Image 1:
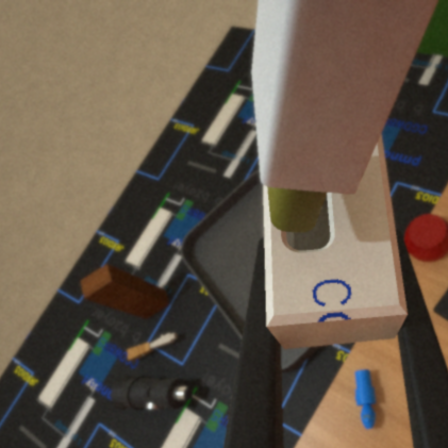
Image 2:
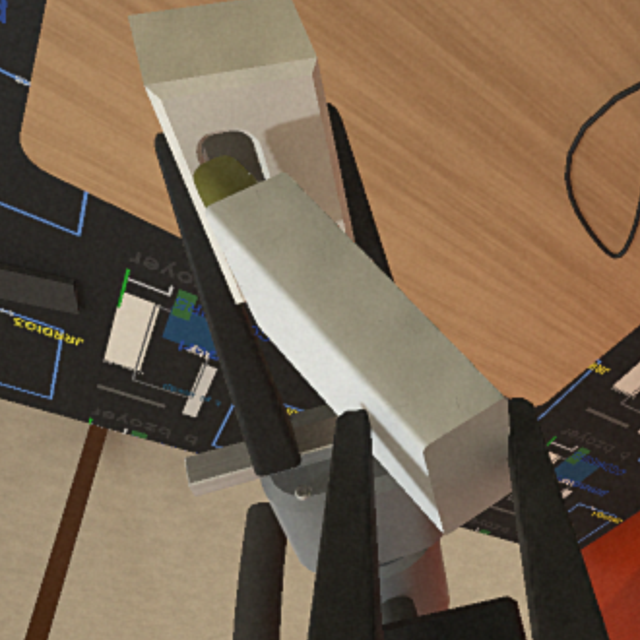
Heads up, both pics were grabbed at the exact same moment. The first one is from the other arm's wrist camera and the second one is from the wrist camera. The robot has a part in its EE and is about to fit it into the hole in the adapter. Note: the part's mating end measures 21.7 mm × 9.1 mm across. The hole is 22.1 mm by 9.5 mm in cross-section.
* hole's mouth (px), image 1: (306, 203)
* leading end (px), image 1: (289, 190)
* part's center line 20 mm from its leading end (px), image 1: (307, 110)
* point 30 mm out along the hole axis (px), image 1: (284, 88)
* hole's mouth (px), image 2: (243, 191)
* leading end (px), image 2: (232, 212)
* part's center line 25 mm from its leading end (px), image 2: (296, 281)
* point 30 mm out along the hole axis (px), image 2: (275, 297)
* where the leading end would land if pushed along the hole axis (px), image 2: (227, 195)
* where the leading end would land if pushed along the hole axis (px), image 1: (292, 204)

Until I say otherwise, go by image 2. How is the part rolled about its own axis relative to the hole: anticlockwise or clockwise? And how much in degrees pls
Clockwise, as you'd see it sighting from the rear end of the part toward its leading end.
2.8 deg anticlockwise

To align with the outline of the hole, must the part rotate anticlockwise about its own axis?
no

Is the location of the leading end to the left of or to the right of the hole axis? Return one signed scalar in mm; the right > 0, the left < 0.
-3.0

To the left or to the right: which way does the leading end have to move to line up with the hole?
right

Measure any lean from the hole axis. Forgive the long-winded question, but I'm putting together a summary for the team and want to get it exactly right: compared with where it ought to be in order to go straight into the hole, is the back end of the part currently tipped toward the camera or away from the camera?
Toward

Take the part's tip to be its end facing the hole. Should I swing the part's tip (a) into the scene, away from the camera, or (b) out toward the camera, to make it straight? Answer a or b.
b

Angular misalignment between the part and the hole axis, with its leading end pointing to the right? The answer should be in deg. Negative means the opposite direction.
-16.6

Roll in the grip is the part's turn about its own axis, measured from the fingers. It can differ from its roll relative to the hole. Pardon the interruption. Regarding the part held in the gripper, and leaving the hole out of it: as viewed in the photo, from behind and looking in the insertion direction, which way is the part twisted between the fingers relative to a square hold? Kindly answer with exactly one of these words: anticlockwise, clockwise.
anticlockwise

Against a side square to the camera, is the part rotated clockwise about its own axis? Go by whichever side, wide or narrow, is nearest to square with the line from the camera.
yes

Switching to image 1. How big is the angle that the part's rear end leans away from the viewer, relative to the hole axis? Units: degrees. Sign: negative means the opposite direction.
1.8

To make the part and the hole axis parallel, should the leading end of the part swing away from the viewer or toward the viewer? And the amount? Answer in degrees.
1.8 deg away
